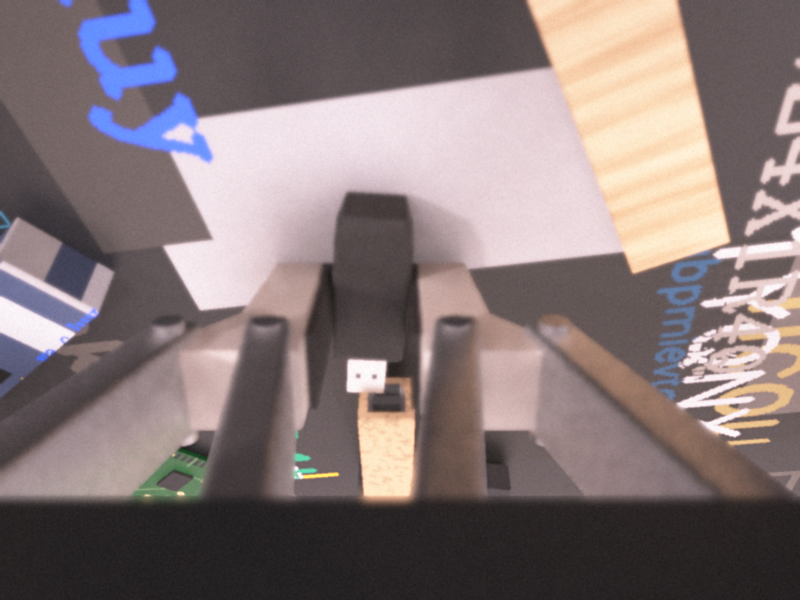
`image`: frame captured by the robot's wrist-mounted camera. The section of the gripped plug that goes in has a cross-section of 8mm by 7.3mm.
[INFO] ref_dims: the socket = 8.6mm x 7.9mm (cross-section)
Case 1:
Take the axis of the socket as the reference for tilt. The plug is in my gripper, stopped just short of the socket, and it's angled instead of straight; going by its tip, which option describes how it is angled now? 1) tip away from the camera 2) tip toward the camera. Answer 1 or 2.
2
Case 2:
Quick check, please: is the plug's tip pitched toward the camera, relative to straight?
Yes
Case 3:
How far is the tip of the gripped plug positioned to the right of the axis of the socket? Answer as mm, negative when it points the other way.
-4.5
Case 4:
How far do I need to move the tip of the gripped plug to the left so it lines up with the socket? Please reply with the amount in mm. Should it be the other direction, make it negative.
-4.5
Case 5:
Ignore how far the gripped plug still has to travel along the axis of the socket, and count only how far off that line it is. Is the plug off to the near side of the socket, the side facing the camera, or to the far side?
far
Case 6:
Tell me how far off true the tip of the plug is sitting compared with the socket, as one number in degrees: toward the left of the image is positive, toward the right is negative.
4°
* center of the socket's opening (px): [386, 397]
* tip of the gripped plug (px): [365, 380]
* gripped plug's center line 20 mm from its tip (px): [369, 317]
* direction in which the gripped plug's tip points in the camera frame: [-0.07, 0.73, 0.68]
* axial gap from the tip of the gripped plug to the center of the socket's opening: 2.5 mm
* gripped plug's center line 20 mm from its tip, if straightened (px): [362, 323]
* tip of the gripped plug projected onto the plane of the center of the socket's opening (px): [366, 386]
